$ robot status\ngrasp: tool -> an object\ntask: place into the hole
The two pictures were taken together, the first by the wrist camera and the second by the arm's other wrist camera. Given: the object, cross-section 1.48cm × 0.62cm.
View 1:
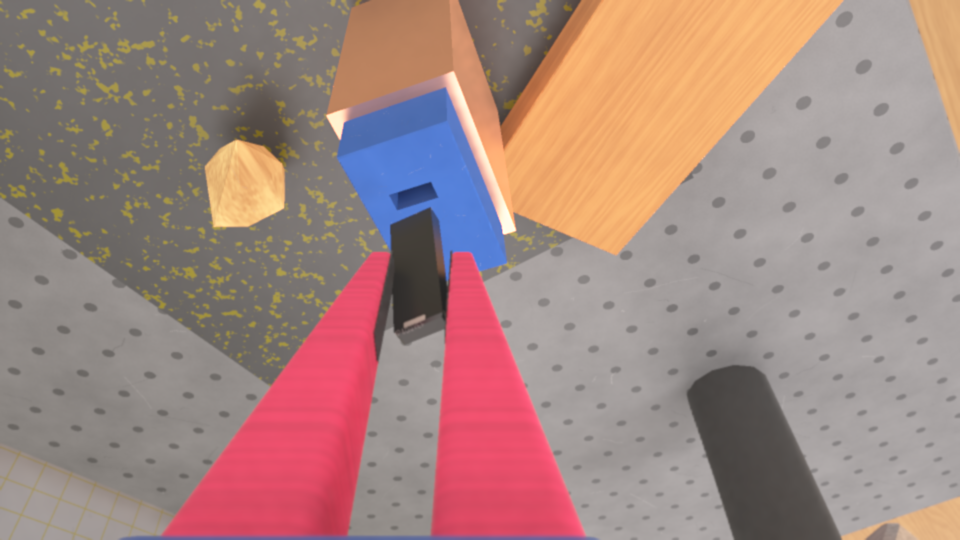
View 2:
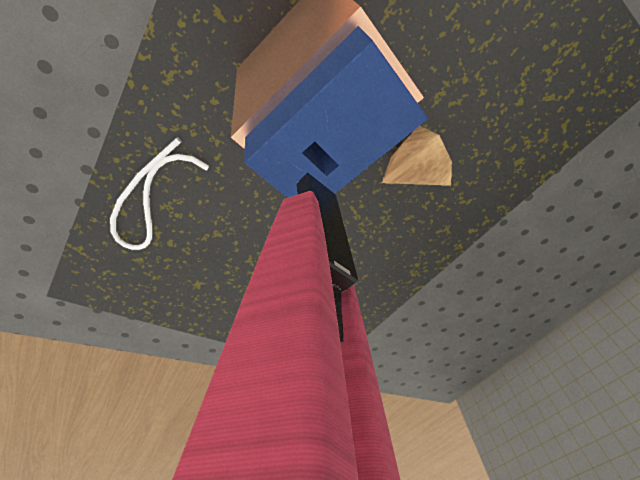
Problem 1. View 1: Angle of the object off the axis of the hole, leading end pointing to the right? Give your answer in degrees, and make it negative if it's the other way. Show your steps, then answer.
Leading end at [414, 220]
30 mm back along its center line: [419, 282]
If it were straight, that would be at [412, 284]
The difference has a component of 6.7 px to the right
At about 3.43 px/mm, that's 6.7 / 3.43 = 2.0 mm
Its tail end leans asin(2.0 / 30) = 4° that way, so its leading end points to the left
So: -4
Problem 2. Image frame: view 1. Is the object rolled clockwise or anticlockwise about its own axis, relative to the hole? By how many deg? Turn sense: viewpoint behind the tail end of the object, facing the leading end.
Anticlockwise, 5°
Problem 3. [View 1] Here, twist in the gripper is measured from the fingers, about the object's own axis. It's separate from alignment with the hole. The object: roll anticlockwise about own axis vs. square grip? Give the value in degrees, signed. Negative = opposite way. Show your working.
Across its leading end, its midline runs from [396, 228] to [432, 213]
Square in the fingers, that would run from [394, 222] to [434, 219]
So it's rolled about 24° anticlockwise
So: 24
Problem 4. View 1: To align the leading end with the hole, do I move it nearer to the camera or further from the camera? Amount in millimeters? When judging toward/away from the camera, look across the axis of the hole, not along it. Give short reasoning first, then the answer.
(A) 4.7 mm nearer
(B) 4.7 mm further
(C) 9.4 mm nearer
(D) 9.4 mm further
View 1: leading end at [414, 220], hole at [413, 196]
View 2: leading end at [316, 188], hole at [320, 159]
Let g be the gap along the axis, d the offset away from view 1's camera, and s the offset to the right in view 1
s ≈ 0.5 mm
In view 1 it looks 8.0 mm out along the axis: 0.59 g + 0.81 d = 8.0
In view 2 it looks -4.7 mm across the axis (right is positive): 1.0 d - 0.05 s = -4.7
Solving: g = 20.0 mm, d = -4.7 mm
So: B
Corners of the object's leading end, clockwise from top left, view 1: [393, 223], [429, 207], [435, 218], [399, 233]
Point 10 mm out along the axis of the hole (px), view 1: [413, 213]
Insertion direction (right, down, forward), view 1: [-0.06, -0.67, 0.74]
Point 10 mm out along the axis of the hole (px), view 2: [324, 171]
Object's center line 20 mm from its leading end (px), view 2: [321, 217]
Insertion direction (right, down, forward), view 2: [-0.13, -0.65, 0.75]
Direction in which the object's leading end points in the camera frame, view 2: [-0.09, -0.61, 0.79]
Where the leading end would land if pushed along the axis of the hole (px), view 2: [310, 162]
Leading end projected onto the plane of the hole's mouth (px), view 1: [415, 185]
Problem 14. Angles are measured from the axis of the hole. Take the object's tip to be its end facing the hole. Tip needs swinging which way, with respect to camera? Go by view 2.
Toward the camera.
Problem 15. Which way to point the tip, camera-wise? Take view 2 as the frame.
Toward the camera.
